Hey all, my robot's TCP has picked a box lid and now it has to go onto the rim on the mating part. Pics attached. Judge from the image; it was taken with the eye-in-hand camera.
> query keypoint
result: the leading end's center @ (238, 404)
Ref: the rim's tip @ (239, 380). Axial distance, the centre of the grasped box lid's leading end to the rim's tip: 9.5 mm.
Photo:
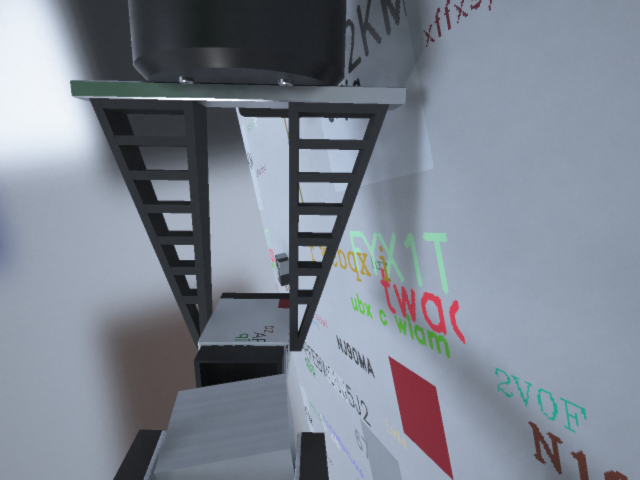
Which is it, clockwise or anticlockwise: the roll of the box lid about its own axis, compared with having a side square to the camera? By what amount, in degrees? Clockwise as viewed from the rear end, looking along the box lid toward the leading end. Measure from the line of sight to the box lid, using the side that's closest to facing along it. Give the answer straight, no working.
14° anticlockwise

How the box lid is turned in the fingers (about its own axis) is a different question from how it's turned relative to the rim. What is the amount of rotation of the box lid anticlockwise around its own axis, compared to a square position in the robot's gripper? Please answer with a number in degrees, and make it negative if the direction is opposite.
7

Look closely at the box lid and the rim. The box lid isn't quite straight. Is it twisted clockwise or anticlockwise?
anticlockwise

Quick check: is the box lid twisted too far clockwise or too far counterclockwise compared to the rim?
counterclockwise

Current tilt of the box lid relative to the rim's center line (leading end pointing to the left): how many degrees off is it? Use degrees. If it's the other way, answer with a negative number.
7

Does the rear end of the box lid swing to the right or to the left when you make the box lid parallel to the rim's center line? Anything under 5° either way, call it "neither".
left

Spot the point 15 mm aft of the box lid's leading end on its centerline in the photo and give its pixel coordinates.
(234, 441)

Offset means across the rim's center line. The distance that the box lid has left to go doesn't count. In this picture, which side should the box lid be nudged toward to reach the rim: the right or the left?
It should be nudged toward the left.

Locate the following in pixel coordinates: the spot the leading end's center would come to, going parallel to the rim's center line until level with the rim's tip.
(242, 386)

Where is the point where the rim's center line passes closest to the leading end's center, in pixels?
(234, 398)

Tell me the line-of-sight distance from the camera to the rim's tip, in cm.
15.3 cm

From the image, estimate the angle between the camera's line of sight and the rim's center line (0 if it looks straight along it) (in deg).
39

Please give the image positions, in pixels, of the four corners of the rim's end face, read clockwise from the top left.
(193, 360), (282, 360), (282, 399), (197, 398)

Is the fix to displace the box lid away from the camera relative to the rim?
No

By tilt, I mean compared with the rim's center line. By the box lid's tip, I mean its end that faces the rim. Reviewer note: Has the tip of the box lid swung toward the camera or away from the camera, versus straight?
The tip has swung 2° toward the camera.

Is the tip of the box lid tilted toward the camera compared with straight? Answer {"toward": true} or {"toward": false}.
{"toward": true}

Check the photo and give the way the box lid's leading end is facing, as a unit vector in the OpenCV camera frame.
[-0.13, -0.37, 0.92]
